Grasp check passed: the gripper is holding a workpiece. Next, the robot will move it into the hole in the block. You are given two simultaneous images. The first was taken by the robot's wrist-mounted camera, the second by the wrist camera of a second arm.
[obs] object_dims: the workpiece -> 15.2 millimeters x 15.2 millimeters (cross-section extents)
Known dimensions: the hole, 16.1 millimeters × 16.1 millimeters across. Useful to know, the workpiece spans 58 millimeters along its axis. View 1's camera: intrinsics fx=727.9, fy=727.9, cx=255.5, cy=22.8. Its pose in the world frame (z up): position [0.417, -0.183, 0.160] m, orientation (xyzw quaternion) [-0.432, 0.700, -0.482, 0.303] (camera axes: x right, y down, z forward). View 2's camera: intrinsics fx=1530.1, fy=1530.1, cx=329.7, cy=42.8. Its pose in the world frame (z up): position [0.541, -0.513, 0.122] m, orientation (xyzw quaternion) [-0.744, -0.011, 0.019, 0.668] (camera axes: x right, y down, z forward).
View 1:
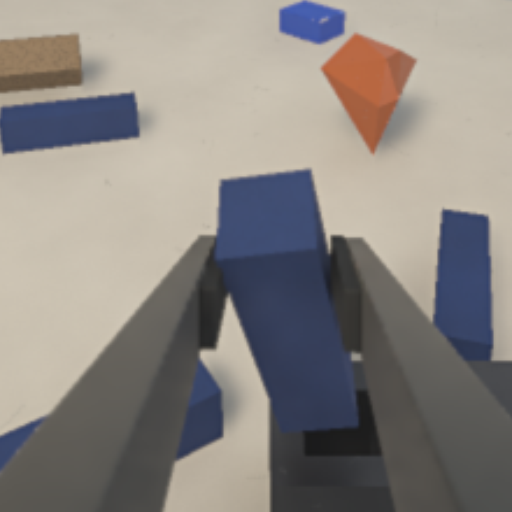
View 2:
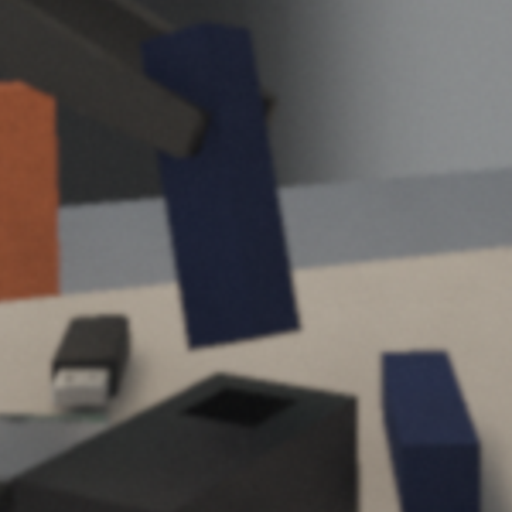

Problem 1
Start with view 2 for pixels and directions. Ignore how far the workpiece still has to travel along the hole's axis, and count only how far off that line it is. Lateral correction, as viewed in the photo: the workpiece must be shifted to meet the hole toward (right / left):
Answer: Left

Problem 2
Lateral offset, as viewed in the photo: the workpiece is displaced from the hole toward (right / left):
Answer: Right

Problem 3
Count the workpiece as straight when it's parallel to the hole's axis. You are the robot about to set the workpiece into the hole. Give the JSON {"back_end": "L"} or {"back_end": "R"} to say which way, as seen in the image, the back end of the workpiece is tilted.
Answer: {"back_end": "L"}

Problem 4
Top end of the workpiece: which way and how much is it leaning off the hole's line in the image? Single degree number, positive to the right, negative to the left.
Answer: -8.3°

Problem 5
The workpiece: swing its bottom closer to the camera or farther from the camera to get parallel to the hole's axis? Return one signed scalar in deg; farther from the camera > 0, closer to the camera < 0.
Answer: +18.0

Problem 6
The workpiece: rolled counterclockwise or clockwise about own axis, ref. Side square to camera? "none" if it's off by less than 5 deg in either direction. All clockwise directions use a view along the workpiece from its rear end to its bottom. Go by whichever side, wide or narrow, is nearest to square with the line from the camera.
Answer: Clockwise

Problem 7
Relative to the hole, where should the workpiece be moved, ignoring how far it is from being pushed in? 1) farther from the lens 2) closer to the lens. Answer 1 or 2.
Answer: 2

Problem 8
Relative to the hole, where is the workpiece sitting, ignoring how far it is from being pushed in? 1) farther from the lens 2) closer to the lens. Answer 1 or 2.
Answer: 1

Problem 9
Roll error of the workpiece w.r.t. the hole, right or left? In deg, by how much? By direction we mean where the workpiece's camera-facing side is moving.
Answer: 1.3 deg left
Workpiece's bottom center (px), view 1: (317, 390)
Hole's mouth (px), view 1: (340, 421)
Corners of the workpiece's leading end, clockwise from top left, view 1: (279, 357), (350, 350), (358, 426), (281, 432)
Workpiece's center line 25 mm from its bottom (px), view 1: (298, 324)
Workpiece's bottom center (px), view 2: (245, 341)
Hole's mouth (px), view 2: (239, 406)
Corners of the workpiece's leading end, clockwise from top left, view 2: (187, 351), (255, 338), (302, 331), (236, 343)
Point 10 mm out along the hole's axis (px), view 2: (238, 352)
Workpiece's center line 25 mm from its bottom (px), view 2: (223, 206)
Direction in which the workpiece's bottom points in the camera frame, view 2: [0.18, 0.96, -0.20]
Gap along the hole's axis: 1.04 cm
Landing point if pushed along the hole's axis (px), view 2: (246, 396)
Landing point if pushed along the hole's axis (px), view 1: (316, 428)
